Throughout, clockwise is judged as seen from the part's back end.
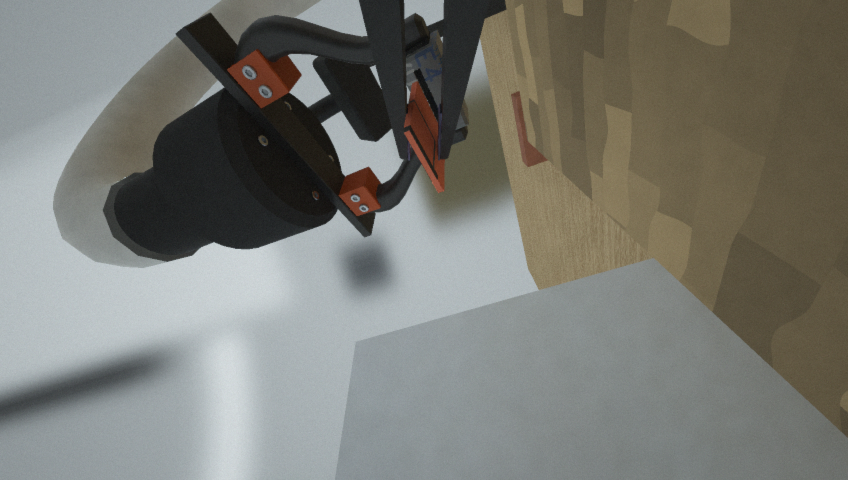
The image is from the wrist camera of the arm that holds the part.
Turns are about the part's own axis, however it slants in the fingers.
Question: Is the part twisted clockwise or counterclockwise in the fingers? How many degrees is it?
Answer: 26° counterclockwise
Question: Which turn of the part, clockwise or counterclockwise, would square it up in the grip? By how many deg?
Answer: 26° clockwise
